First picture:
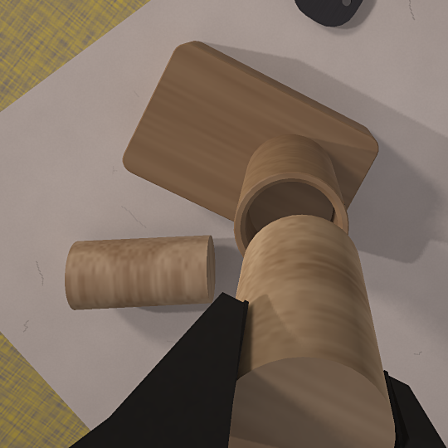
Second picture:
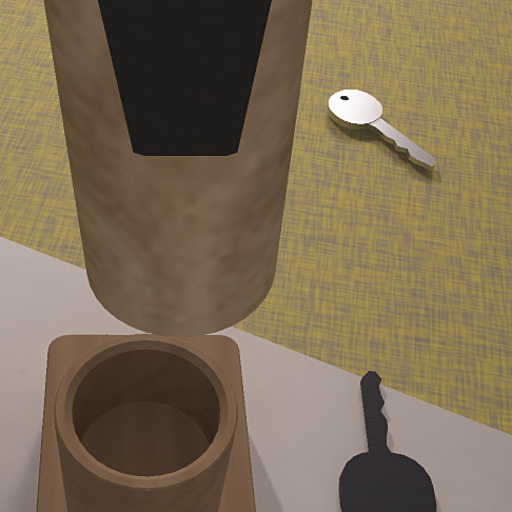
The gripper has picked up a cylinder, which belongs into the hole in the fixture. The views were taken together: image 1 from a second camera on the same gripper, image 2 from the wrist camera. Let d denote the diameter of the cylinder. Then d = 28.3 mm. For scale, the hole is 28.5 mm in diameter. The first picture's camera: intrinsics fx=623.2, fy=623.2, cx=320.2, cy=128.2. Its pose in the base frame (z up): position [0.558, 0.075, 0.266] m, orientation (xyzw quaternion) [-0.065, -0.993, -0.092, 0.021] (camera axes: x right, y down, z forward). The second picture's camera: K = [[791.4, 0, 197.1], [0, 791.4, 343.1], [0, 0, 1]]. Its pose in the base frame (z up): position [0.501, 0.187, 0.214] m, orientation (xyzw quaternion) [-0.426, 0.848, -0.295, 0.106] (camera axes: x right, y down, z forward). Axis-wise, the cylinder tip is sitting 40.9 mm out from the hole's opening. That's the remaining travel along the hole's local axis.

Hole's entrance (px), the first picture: [291, 227]
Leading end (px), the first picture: [301, 270]
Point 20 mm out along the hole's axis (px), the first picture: [292, 252]
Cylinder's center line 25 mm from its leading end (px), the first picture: [301, 327]
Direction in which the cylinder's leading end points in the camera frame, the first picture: [-0.03, -0.24, 0.97]
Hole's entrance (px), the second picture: [146, 405]
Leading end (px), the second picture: [181, 261]
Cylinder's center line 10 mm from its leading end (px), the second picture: [180, 213]
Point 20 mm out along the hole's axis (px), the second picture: [149, 343]
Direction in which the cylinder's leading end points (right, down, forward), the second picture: [-0.01, 0.59, 0.81]
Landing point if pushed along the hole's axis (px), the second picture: [169, 406]
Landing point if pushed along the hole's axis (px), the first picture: [298, 215]
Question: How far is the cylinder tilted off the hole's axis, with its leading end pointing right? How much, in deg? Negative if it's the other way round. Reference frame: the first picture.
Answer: 1
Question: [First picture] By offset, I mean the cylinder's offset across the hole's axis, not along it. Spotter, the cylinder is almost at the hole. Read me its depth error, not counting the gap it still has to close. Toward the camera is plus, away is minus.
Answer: +3.7 mm
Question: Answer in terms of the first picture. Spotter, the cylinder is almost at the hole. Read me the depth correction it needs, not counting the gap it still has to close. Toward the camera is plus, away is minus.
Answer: -3.7 mm
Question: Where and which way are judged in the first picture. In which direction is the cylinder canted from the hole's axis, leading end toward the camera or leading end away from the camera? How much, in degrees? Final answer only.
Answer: 3° toward
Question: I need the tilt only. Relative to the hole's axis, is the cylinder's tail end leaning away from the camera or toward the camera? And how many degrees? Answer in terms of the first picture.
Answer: 3° away
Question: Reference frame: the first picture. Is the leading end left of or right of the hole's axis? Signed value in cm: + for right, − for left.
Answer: 0.22
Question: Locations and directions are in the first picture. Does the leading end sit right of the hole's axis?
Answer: Yes
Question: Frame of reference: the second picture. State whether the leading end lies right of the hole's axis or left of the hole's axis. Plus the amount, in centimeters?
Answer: 0.43 cm right
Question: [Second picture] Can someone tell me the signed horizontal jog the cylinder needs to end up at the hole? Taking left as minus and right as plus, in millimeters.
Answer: -4.3 mm
